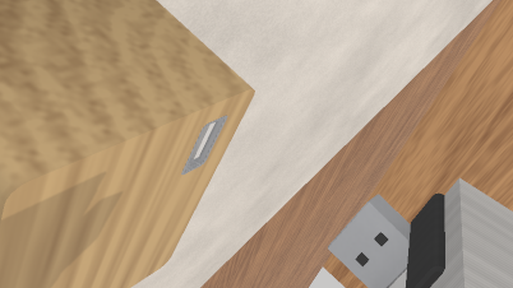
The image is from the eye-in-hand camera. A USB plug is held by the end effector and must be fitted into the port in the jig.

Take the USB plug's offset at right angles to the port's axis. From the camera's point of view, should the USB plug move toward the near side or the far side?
Toward the far side.

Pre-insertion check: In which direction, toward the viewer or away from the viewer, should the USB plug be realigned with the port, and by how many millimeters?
Away from the viewer, 7.7 mm

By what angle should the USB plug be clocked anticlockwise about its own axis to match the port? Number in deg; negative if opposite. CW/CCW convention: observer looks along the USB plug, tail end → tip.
11.0

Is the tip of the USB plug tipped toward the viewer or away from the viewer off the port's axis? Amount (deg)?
toward, 1.5°

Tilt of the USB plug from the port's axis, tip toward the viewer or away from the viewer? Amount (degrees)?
toward, 1.5°

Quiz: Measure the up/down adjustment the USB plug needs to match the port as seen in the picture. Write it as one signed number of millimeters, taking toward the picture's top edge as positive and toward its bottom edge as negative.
-7.6 mm

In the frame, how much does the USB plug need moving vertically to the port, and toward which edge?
7.6 mm, toward the bottom edge

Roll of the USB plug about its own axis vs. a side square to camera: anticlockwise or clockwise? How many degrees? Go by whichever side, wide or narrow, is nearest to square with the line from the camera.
anticlockwise, 31.8°
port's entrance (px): (204, 145)
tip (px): (352, 220)
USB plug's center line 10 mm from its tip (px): (395, 262)
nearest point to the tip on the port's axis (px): (324, 256)
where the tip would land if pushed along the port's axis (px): (224, 103)
